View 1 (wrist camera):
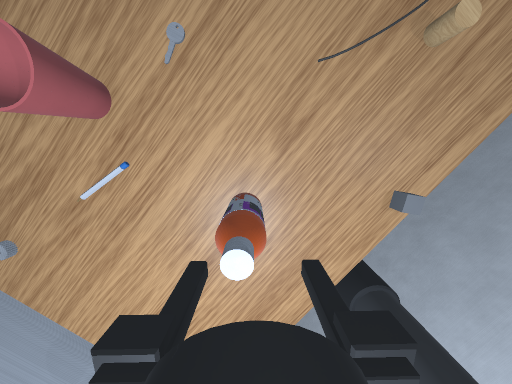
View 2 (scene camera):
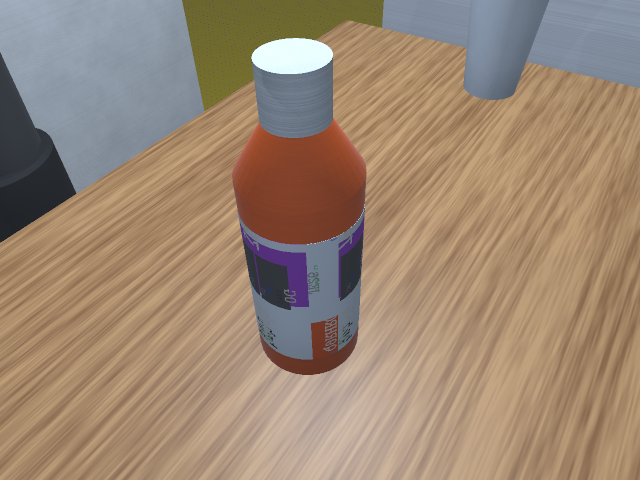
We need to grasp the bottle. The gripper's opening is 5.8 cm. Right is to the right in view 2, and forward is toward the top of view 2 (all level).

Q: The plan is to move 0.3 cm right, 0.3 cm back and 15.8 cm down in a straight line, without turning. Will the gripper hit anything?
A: Yes.
